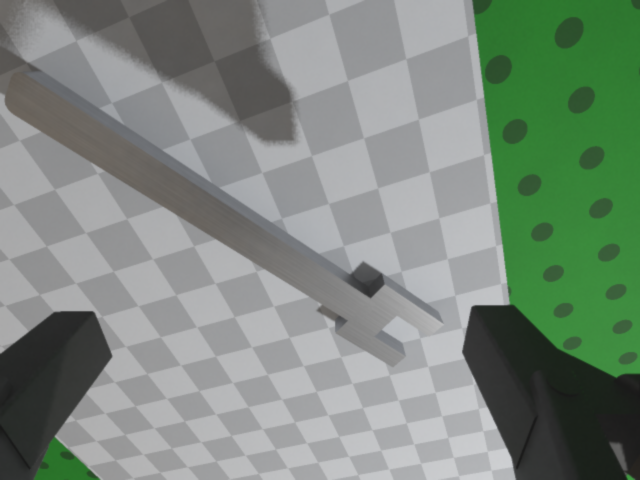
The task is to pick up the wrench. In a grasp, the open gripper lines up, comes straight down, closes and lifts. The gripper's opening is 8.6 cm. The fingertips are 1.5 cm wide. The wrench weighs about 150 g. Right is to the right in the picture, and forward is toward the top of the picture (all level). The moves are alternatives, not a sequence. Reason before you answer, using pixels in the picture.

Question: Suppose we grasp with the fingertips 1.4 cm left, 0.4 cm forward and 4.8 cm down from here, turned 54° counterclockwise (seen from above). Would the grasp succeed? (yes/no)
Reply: Open fingertips: (204, 308) and (328, 125)
Their height above the table: 0.3 cm
Way in: clear.
The fingers overlap it by 0.4 cm from their tips.
Width at the pads: 1.3 cm
Once gripped, the pads press on it head-on.
Weight: about 150 g
Center of mass: (268, 246), 0.7 cm horizontally from the middle of where it's gripped
The pads can hold that.
Answer: yes

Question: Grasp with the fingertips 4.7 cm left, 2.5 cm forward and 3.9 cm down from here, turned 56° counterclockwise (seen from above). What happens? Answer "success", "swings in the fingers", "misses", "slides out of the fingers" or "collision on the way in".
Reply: Open fingertips: (97, 278) and (193, 41)
Their height above the table: 1.3 cm
Way in: clear.
Between the pads: nothing. They close 0.5 cm short of it.
Answer: misses

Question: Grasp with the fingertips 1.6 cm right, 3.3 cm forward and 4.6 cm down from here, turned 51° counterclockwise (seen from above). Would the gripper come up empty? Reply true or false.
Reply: Open fingertips: (270, 245) and (449, 16)
Their height above the table: 0.6 cm
Way in: a finger hits the wrench at (251, 237).
Answer: true

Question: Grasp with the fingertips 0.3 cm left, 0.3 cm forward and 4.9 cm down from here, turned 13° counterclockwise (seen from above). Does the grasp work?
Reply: Open fingertips: (179, 257) and (409, 203)
Their height above the table: 0.2 cm
Way in: clear.
The fingers overlap it by 0.5 cm from their tips.
Width at the pads: 2.4 cm
Once gripped, the pads press on it head-on.
Weight: about 150 g
Center of mass: (268, 246), 0.4 cm horizontally from the middle of where it's gripped
The pads can hold that.
Answer: Yes
